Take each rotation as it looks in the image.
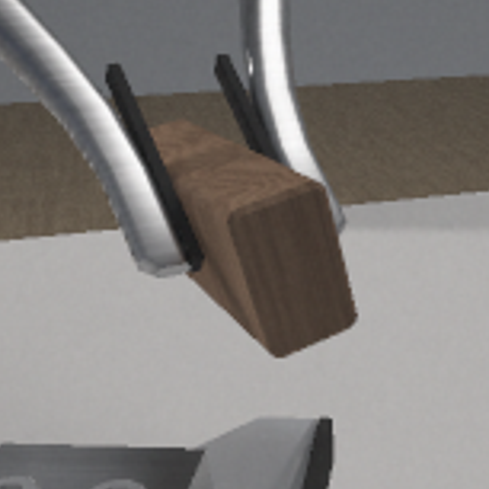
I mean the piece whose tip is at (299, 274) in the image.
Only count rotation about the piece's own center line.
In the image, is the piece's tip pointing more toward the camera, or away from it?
toward

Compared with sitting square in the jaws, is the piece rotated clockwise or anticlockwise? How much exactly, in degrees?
anticlockwise, 10 degrees
